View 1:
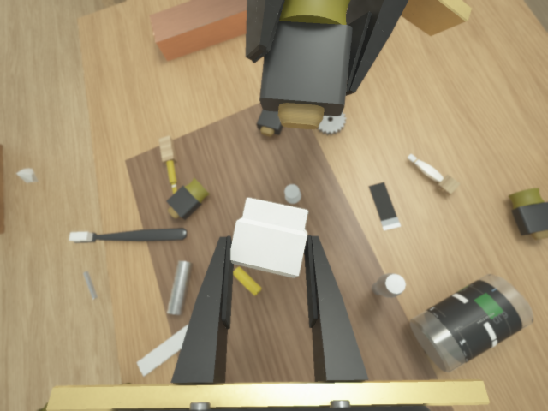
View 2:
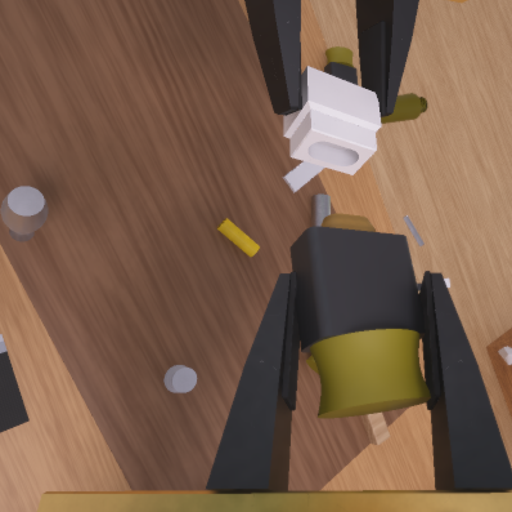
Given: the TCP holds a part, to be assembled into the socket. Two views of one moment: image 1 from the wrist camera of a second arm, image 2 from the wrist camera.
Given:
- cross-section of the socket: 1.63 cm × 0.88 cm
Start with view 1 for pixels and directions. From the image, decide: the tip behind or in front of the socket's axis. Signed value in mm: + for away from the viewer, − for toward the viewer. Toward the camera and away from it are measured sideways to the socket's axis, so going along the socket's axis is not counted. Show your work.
View 1: tip at (299, 126), socket at (279, 204)
View 2: tip at (345, 220), socket at (333, 154)
Let g be the gap along the axis, d the offset away from view 1's camera, and s the offset to the right in view 1
s ≈ 1.4 mm
In view 1 it looks 27.9 mm out along the axis: 1.0 g = 27.9
In view 2 it looks 17.1 mm out along the axis: 0.79 g + 0.56 d - 0.26 s = 17.1
Solving: g = 27.9 mm, d = -8.2 mm
Final answer: -8.2
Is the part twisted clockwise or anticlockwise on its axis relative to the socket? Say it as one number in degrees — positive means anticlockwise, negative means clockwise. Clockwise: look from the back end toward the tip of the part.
2
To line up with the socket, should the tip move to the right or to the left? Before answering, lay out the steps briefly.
Tip at (299, 126), socket at (279, 204)
Gap along the axis ≈ 27.9 mm
Pushed straight in, it lands at (282, 204)
Its miss has a component of 3.9 px to the right
Scale that way ≈ 2.78 px/mm
Offset = 3.9 / 2.78 = 1.4 mm
Final answer: left
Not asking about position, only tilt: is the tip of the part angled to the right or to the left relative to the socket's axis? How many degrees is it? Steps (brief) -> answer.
Tip at (299, 126)
30 mm back along its center line: (308, 40)
If it were straight, that would be at (317, 41)
The difference has a component of 8.9 px to the left
At about 2.88 px/mm, that's 8.9 / 2.88 = 3.1 mm
Its back end leans asin(3.1 / 30) = 6° that way, so its tip points to the right
Final answer: 6° right
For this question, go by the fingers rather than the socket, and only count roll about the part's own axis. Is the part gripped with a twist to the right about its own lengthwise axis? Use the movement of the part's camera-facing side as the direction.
no
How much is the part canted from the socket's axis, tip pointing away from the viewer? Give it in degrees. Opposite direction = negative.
-1
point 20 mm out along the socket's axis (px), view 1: (290, 151)
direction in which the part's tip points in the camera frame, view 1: [-0.10, 0.99, -0.01]
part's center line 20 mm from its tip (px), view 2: (357, 293)
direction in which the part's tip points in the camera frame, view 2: [-0.16, -0.89, 0.42]
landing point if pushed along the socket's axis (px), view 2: (340, 136)
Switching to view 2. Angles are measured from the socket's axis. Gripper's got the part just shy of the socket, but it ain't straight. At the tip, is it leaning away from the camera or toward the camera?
Toward
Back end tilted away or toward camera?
away
